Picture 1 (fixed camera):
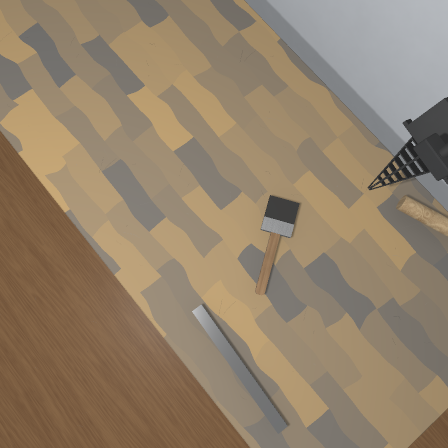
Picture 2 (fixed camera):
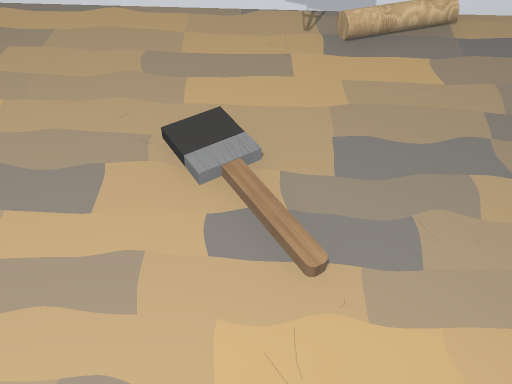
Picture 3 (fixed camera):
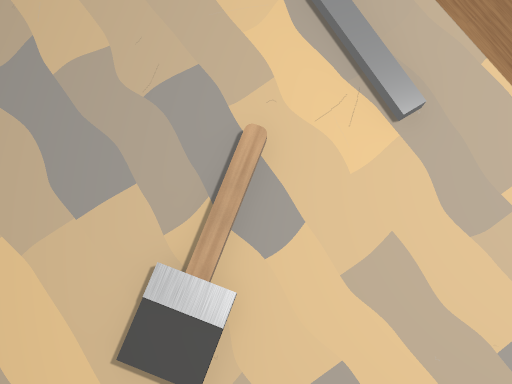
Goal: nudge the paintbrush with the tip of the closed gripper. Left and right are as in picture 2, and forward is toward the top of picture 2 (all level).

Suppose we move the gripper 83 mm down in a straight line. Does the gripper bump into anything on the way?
No.
